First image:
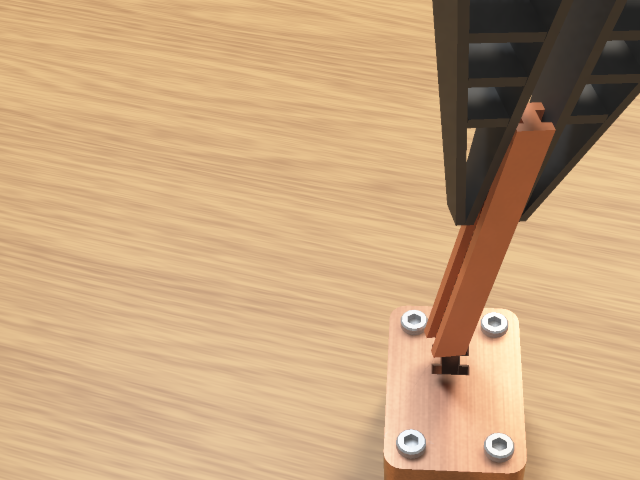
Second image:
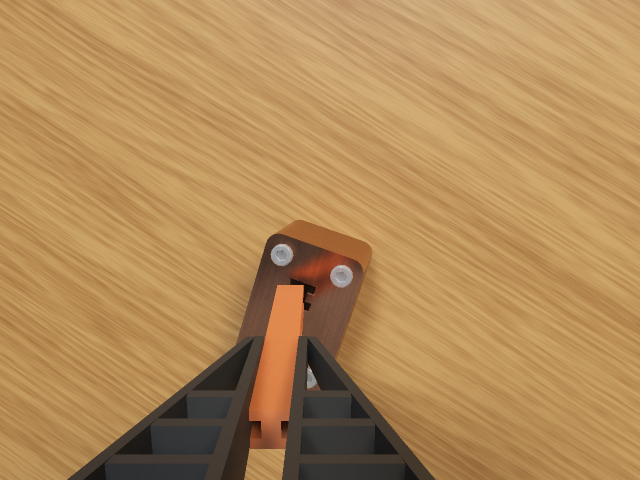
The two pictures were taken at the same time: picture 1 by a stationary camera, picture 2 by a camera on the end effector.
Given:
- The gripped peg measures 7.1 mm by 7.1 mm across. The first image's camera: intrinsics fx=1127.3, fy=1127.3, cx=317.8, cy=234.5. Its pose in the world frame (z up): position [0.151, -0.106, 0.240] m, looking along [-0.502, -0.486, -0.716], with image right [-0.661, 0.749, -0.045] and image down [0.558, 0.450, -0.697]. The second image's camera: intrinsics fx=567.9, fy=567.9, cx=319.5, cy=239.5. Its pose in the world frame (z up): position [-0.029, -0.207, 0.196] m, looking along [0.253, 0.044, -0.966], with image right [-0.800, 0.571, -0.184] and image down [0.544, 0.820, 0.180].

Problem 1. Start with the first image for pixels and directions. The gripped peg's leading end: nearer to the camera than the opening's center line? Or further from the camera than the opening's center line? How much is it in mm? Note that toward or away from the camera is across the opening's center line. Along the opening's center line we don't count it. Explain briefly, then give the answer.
The first image: tip at (444, 342), opening at (450, 359)
The second image: tip at (290, 297), opening at (299, 294)
Let g be the gap along the axis, d the offset away from the first image's camera, and s the offset to the right in the first image
s ≈ -1.5 mm
In the first image it looks 3.5 mm out along the axis: 0.62 g + 0.79 d = 3.5
In the second image it looks 2.0 mm out along the axis: 0.35 g - 0.9 d - 0.28 s = 2.0
Solving: g = 5.3 mm, d = 0.3 mm
=> Further, 0.3 mm
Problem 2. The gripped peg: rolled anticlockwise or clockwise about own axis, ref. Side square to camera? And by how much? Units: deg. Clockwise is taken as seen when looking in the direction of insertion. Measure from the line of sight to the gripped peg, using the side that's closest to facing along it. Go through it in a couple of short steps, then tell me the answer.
Across its tip, its midline runs from (428, 344) to (460, 341)
Square to the camera, that would run from (428, 336) to (460, 349)
So it's rolled about 33° anticlockwise
=> Anticlockwise, 33°
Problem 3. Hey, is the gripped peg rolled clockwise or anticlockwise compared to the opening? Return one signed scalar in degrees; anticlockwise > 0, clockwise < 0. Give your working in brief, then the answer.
Across its tip, its midline runs from (428, 344) to (460, 341)
Matched to the opening, that would run from (428, 340) to (460, 345)
So it's rolled about 17° anticlockwise
=> 17
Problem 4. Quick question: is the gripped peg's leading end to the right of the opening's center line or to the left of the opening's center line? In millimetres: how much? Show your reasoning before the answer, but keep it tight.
Tip at (444, 342), opening at (450, 359)
Gap along the axis ≈ 5.3 mm
Pushed straight in, it lands at (443, 358)
Its miss has a component of 6.9 px to the left
Scale that way ≈ 4.65 px/mm
Offset = 6.9 / 4.65 = 1.5 mm
=> Left, 1.5 mm
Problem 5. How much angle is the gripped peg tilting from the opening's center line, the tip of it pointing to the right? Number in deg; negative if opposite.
-11
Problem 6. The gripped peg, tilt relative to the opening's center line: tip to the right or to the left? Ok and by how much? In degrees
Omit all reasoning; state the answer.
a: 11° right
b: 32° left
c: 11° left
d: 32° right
c
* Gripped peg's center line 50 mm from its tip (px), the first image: (507, 175)
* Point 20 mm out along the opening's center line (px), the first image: (454, 299)
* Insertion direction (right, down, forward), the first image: [0.04, 0.70, 0.72]
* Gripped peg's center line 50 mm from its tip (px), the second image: (277, 387)
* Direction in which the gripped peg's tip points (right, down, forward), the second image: [0.00, -0.24, 0.97]
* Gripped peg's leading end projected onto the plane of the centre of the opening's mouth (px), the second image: (295, 292)
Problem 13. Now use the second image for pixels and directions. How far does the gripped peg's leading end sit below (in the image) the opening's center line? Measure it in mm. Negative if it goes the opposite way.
-0.8
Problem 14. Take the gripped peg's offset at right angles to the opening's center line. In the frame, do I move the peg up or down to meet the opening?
down
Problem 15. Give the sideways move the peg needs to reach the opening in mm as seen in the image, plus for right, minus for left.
+1.3 mm
